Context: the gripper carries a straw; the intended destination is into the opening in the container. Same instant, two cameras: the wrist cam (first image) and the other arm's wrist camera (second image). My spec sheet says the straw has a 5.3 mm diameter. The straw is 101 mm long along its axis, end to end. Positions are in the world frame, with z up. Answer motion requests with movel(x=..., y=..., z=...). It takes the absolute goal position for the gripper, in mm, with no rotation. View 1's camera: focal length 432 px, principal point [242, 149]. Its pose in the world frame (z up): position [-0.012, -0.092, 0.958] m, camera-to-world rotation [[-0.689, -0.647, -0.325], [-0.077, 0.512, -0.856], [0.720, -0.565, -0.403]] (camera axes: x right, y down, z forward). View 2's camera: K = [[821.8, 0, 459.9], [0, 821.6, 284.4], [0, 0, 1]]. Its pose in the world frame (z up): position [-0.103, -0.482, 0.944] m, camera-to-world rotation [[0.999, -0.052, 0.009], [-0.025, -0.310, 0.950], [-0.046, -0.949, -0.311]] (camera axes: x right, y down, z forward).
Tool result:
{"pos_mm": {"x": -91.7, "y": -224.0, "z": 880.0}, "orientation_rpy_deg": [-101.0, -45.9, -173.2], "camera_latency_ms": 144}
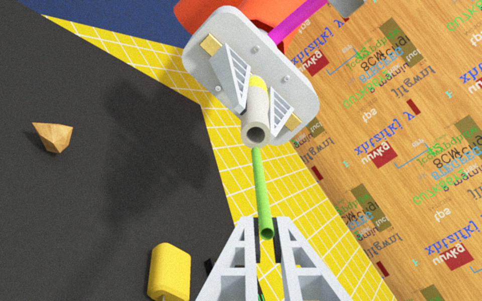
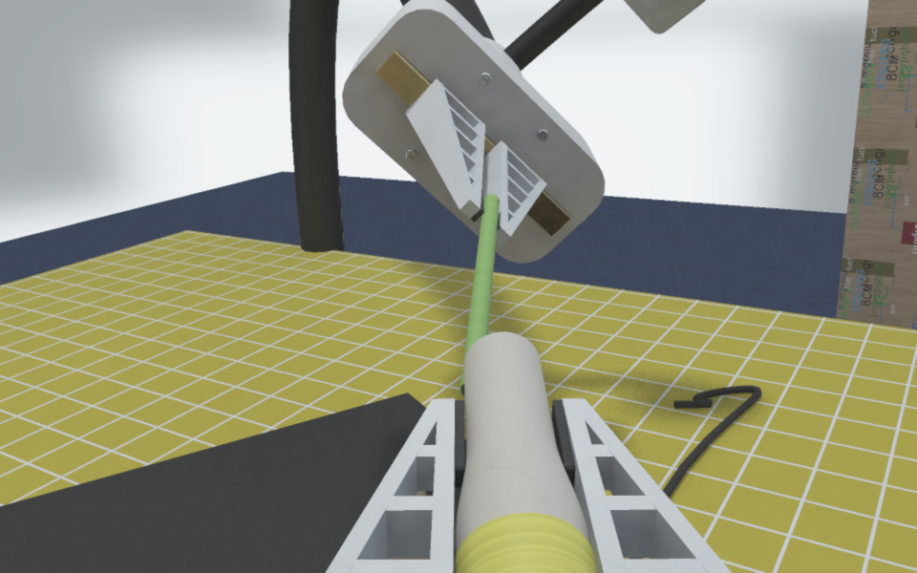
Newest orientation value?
[-101.0, -45.9, -173.2]
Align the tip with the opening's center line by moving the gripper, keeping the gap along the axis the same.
movel(x=-84.5, y=-225.0, z=886.7)
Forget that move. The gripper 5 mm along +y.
movel(x=-91.7, y=-219.0, z=880.0)
